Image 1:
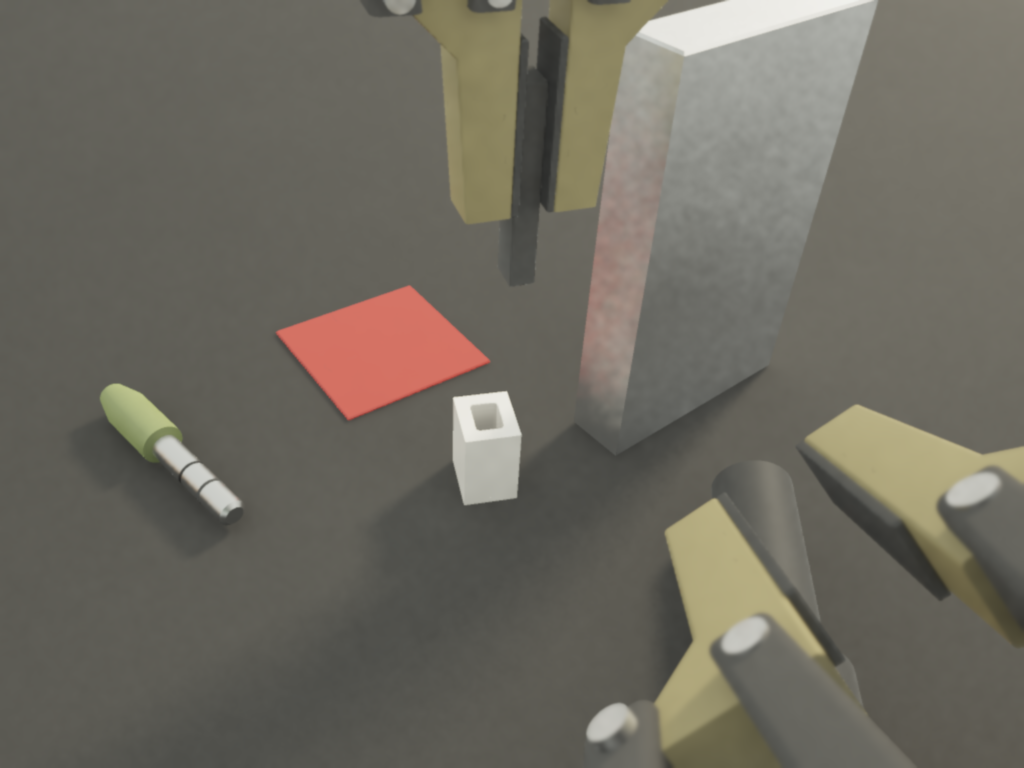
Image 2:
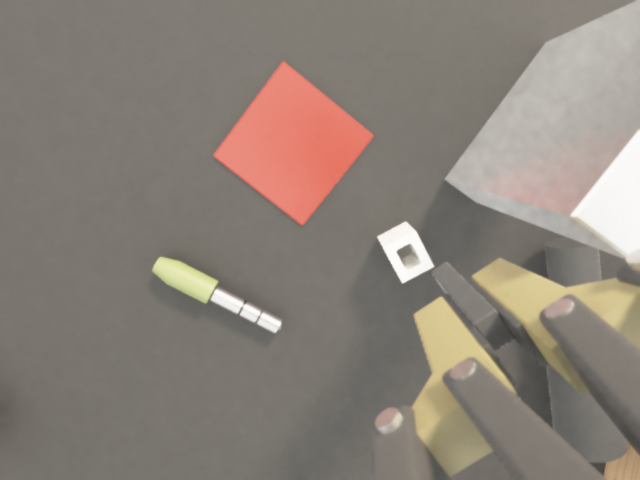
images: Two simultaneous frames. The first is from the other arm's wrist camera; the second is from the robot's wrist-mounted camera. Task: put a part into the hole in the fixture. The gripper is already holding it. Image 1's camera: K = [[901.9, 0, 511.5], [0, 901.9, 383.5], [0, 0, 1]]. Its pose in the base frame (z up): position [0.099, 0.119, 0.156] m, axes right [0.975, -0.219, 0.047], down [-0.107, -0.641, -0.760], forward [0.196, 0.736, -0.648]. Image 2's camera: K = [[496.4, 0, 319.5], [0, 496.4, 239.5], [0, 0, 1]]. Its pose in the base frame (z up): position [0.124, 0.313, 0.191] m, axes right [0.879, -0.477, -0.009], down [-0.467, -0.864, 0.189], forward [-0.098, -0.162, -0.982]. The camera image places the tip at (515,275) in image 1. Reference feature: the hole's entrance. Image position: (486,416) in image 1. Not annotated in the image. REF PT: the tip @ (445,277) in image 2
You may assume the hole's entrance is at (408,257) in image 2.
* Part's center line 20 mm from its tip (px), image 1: (520,184)
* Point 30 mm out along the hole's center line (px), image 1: (491,306)
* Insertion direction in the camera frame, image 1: [-0.05, 0.76, 0.65]
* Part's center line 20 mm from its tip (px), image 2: (465,299)
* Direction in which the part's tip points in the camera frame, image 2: [0.01, -0.19, 0.98]
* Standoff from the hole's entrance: 36.7 mm
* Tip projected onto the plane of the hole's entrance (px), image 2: (420,249)
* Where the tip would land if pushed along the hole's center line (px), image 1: (507,412)

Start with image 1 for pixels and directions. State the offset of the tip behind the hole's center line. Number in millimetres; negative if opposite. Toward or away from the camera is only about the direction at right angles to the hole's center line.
1.6

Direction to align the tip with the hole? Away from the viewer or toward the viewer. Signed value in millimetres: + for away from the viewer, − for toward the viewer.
-1.6

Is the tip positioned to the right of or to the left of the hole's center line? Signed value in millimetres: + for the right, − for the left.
4.6

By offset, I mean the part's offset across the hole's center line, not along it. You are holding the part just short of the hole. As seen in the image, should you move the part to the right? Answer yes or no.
No

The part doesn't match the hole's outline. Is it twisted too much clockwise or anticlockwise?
anticlockwise
